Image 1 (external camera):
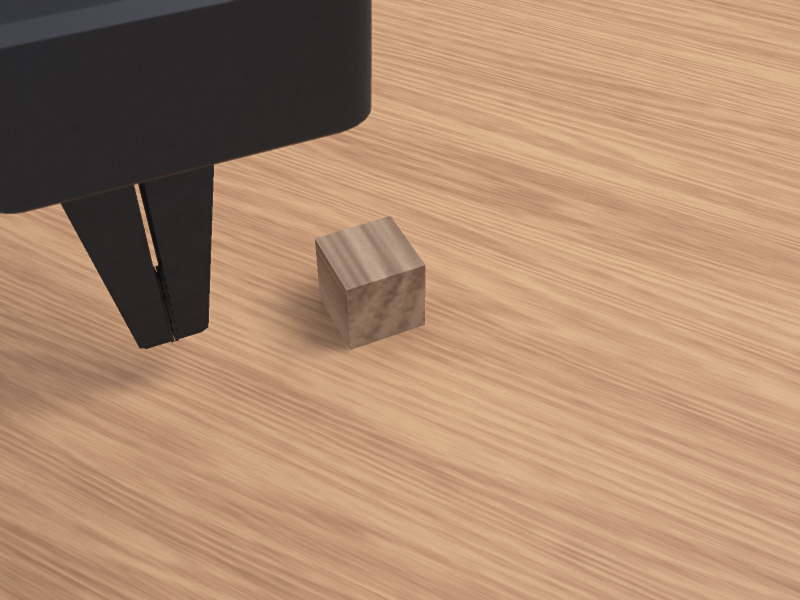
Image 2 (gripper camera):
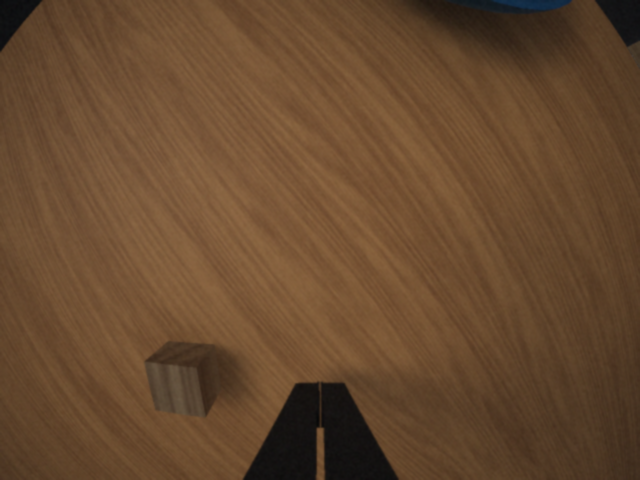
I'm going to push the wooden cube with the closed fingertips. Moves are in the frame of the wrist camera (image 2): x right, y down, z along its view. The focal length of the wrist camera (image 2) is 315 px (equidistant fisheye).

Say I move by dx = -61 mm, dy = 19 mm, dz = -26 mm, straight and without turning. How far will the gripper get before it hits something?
All the way
